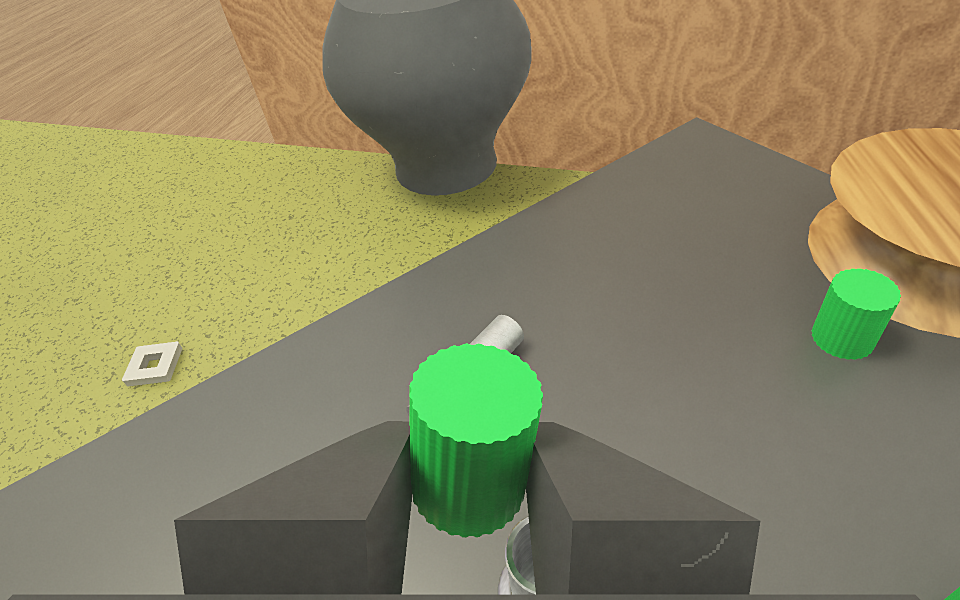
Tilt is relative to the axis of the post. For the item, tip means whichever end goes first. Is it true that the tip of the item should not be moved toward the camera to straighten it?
Yes
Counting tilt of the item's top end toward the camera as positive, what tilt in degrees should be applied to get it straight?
5°
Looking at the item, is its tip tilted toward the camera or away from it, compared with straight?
toward
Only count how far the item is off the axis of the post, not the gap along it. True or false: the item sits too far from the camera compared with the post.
True
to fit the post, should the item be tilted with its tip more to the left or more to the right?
right
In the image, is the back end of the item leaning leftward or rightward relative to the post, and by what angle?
Rightward, 11°
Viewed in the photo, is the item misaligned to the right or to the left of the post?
Left
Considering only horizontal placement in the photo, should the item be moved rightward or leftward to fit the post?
It should be moved rightward.
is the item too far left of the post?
yes
